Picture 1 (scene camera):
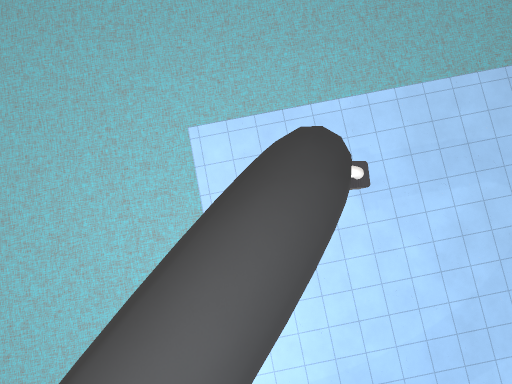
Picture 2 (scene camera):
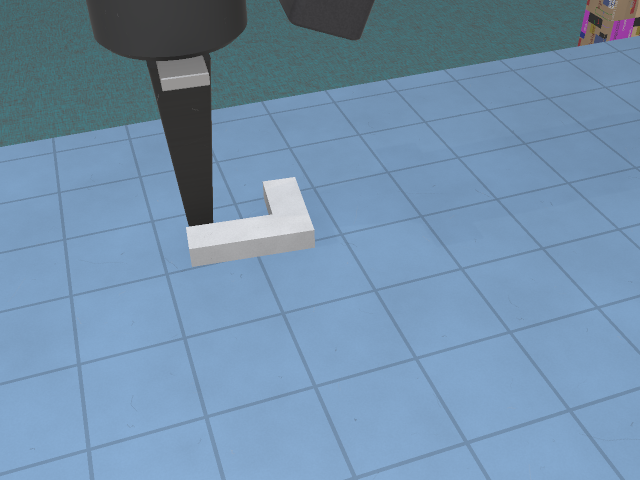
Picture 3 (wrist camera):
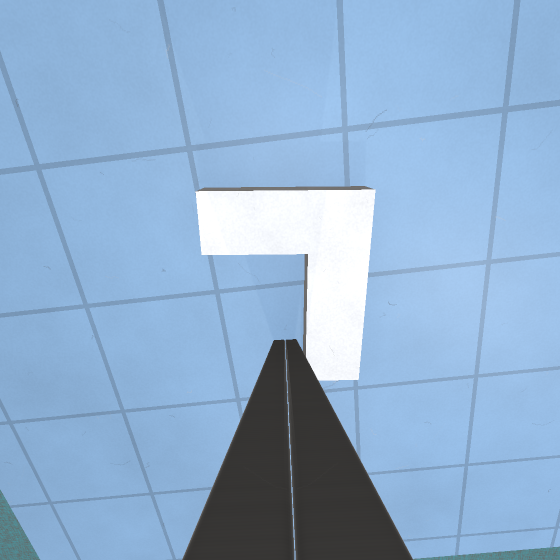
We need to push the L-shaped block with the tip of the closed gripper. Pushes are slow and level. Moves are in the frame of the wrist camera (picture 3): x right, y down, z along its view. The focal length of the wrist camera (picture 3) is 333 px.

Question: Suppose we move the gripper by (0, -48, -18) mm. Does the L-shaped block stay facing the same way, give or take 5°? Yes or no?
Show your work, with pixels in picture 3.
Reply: The push goes from (285, 352) to (285, 219).
In picture 3, it goes mostly up.
The center of mass is at (308, 266).
The push's line passes left of the center of mass.
Pushing up, left of the center of mass, turns it clockwise.
Answer: No

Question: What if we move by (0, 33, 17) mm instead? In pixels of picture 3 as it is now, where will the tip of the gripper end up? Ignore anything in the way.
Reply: (285, 419)

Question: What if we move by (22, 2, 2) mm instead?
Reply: (340, 356)
